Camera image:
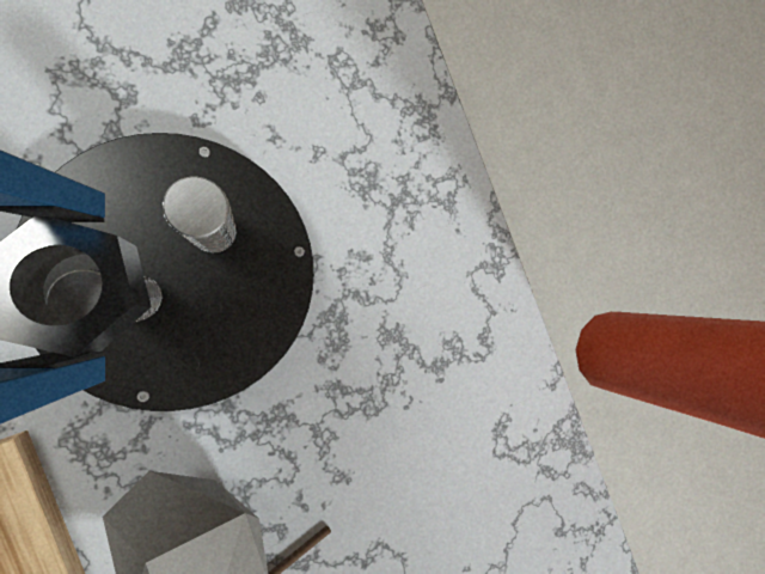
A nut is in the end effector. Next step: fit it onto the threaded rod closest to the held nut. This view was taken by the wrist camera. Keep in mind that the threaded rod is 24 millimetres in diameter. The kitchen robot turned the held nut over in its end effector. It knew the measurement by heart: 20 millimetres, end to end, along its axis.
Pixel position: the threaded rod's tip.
(83, 302)
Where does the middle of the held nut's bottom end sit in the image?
(84, 289)
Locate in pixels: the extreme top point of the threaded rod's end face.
(81, 271)
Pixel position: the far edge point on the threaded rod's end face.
(47, 304)
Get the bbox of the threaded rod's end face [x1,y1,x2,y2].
[47, 271, 117, 332]
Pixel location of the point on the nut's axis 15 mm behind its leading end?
(64, 286)
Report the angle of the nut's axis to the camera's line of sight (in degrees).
20
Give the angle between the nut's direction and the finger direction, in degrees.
14
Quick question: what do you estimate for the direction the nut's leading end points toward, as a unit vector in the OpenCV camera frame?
[-0.23, 0.08, 0.97]
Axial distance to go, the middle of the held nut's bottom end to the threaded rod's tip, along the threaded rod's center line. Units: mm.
5.1 mm
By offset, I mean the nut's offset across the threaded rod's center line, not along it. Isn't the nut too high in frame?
Yes
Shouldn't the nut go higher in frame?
No
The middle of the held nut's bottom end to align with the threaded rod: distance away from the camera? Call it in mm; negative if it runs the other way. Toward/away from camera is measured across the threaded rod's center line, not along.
2.2
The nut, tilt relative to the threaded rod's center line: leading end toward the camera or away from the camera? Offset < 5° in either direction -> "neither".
neither
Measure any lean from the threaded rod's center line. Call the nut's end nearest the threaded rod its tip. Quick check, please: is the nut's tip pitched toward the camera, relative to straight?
Yes
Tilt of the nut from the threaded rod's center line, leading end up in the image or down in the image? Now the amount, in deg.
5° down
